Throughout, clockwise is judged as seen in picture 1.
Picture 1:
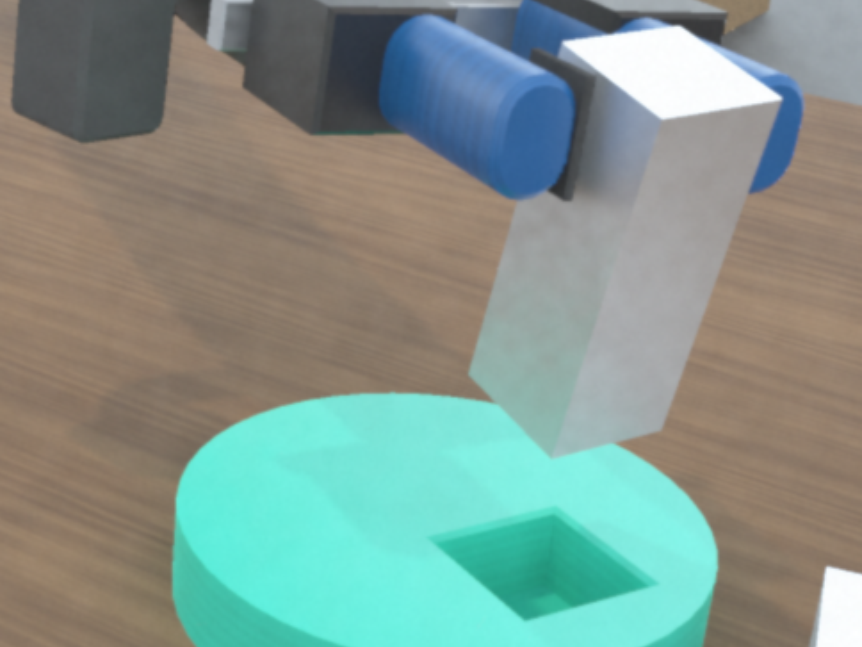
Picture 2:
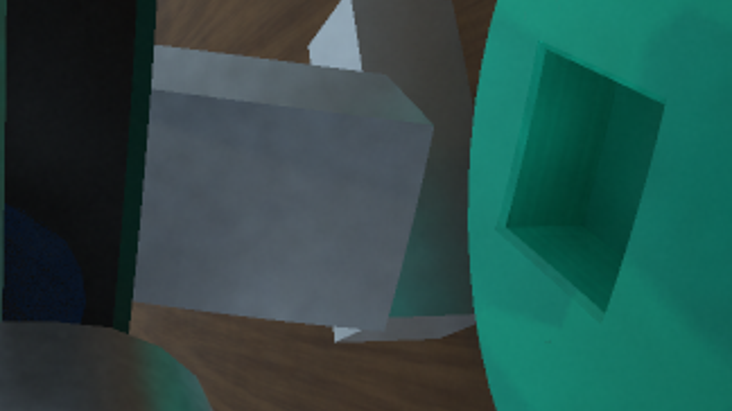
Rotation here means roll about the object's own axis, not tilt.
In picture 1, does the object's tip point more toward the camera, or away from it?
away
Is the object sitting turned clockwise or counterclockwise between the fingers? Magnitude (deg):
8° counterclockwise
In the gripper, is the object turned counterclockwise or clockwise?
counterclockwise
